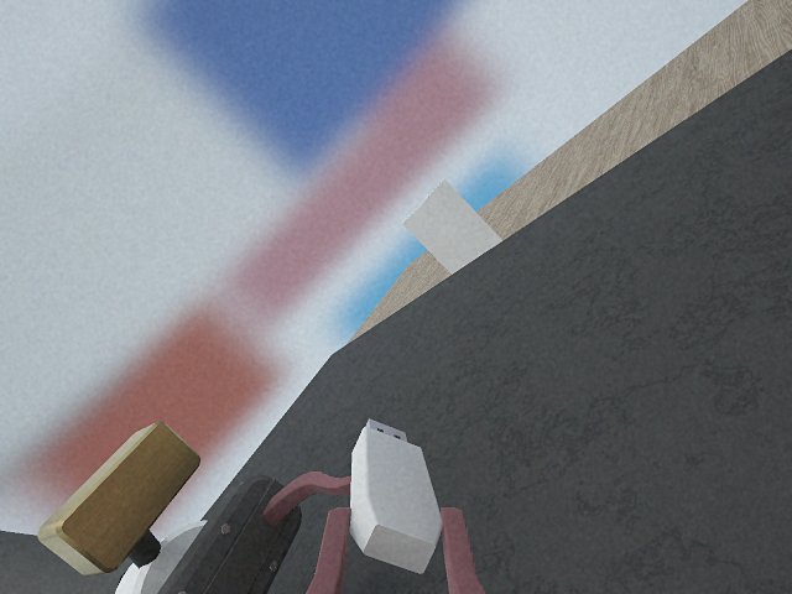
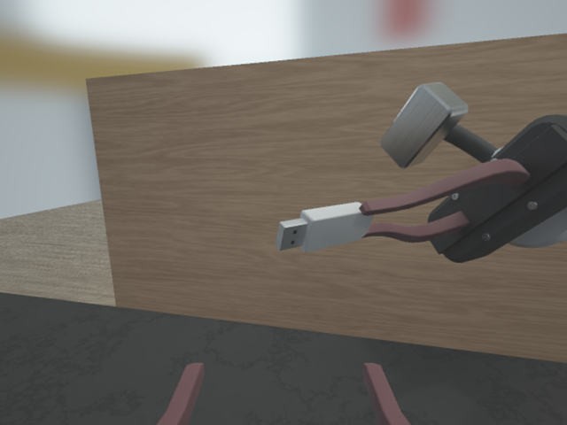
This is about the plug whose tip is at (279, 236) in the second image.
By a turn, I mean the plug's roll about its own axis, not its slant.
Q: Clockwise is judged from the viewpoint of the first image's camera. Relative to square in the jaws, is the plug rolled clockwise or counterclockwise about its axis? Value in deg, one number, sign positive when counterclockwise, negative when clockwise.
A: -24

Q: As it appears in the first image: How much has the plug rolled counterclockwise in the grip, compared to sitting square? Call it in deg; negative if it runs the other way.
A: -24

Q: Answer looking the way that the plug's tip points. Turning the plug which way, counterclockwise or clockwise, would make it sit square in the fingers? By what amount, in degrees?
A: 24° counterclockwise

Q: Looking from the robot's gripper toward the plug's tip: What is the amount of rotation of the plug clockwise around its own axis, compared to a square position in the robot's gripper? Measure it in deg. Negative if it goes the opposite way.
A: 24
